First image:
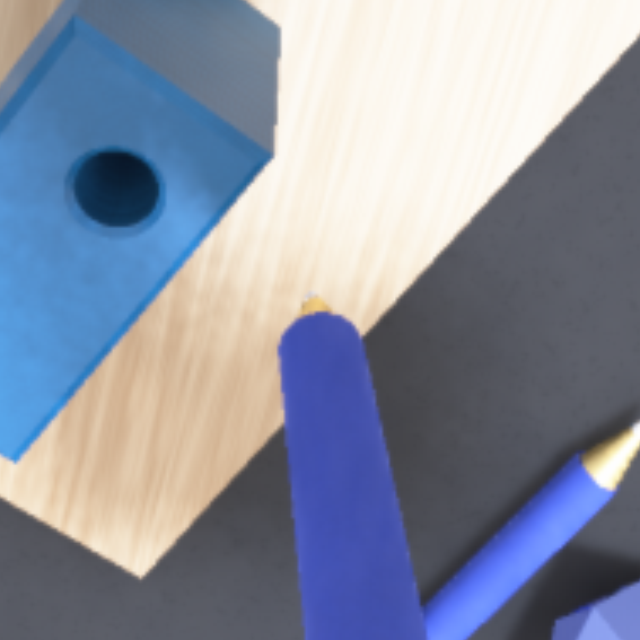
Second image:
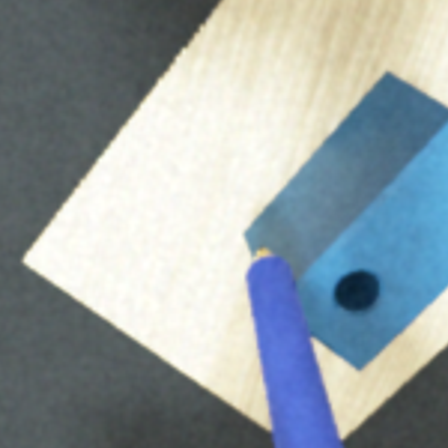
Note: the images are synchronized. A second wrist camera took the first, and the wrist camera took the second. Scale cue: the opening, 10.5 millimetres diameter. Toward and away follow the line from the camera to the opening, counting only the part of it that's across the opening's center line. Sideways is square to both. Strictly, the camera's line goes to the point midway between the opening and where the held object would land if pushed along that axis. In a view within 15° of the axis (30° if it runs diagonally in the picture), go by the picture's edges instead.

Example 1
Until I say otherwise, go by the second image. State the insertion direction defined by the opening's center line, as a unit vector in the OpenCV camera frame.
[0.02, -0.48, 0.88]
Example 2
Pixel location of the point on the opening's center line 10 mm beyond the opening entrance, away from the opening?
(370, 311)
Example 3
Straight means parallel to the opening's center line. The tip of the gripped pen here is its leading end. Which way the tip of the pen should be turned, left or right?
It should be turned to the left.
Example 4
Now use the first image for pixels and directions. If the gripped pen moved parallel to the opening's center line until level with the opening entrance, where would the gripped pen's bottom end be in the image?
(311, 282)
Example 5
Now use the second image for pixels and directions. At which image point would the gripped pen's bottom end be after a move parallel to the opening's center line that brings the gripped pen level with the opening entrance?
(259, 243)
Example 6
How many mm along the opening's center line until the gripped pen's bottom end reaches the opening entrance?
3.0 mm
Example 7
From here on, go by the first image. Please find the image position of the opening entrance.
(115, 193)
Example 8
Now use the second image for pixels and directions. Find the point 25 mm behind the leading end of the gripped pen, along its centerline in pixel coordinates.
(274, 300)
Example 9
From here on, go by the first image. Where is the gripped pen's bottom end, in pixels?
(311, 293)
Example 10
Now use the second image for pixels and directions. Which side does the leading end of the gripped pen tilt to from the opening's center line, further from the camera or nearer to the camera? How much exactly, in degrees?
nearer, 1°
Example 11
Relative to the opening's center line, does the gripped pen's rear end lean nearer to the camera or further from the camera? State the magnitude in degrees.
further, 1°
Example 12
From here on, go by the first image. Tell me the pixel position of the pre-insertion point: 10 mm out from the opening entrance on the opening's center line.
(103, 229)
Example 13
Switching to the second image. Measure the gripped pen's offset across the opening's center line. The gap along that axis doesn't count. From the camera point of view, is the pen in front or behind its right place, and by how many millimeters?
In front, 23.5 mm
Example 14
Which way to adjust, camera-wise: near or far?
Far.
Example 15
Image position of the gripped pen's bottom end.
(262, 248)
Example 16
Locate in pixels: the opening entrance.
(358, 293)
